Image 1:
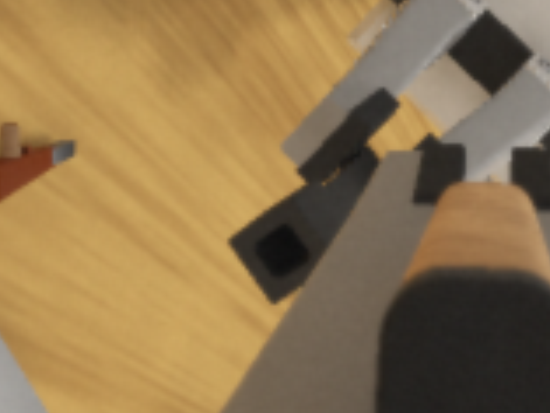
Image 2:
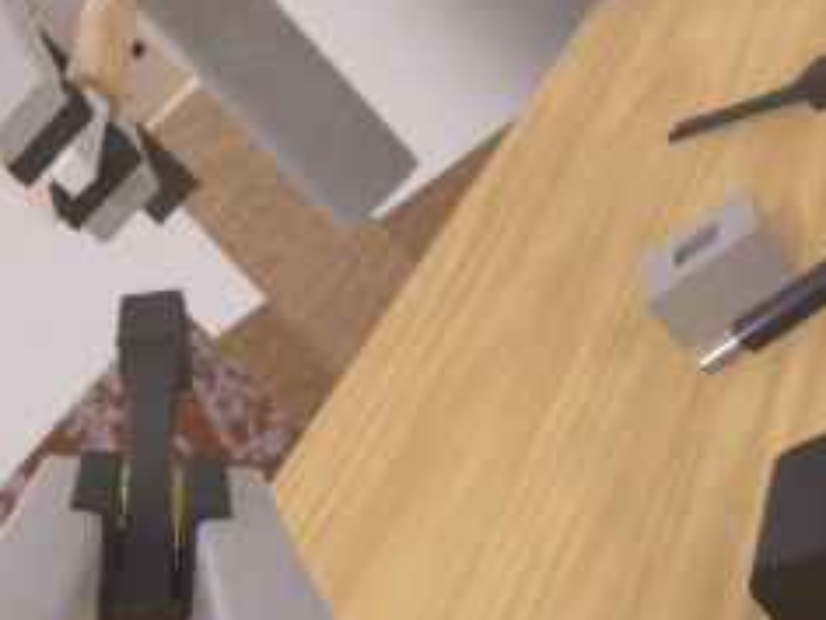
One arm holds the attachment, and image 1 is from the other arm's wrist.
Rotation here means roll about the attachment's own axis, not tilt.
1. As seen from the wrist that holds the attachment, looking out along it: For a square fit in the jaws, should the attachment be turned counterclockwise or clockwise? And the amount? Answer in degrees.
Clockwise, 12°

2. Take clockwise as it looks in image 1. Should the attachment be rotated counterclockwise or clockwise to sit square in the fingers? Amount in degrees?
Counterclockwise, 12°

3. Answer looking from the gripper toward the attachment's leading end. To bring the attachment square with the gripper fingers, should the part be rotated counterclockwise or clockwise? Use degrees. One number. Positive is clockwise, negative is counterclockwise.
12
